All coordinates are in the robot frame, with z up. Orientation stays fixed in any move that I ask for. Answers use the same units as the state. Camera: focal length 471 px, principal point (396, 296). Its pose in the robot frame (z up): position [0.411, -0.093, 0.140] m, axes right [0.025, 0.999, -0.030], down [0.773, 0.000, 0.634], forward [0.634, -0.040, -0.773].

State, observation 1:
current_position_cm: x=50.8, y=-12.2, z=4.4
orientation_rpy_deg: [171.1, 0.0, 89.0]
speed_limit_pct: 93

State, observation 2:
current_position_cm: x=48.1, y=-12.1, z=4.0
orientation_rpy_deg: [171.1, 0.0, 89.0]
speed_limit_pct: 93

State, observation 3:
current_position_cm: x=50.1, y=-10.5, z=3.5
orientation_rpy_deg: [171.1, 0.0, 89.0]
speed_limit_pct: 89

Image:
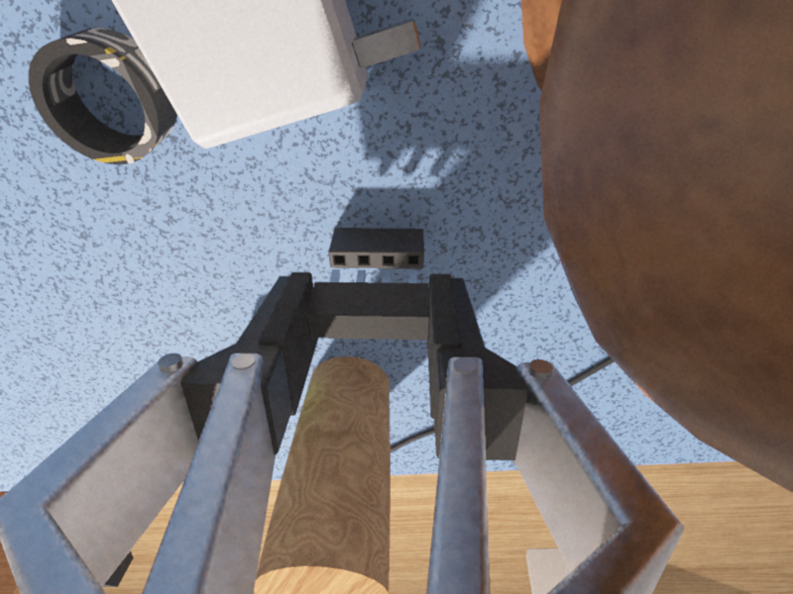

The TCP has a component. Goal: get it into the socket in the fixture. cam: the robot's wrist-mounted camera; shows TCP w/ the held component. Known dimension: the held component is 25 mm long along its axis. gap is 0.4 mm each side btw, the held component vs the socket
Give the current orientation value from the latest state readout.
[171.1, 0.0, 89.0]
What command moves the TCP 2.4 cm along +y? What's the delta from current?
x=0.0, y=2.4, z=0.0
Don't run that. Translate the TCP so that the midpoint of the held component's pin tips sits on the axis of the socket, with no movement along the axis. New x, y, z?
x=50.1, y=-10.5, z=3.5
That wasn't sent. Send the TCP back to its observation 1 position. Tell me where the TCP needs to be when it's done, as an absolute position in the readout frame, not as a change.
x=50.8, y=-12.2, z=4.4
